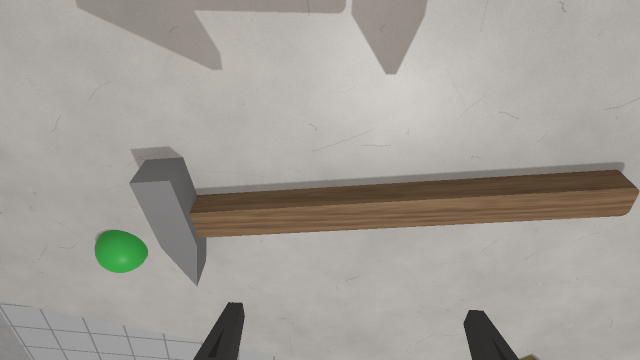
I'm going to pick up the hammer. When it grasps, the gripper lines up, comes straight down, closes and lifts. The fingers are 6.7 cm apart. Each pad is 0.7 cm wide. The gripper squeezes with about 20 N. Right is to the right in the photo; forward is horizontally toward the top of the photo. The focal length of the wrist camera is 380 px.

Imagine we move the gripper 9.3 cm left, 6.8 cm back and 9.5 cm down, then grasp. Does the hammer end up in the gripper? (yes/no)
yes

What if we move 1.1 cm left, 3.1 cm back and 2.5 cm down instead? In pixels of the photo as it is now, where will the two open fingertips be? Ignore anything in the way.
[238, 301] and [404, 307]

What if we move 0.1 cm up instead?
[242, 313] and [467, 321]
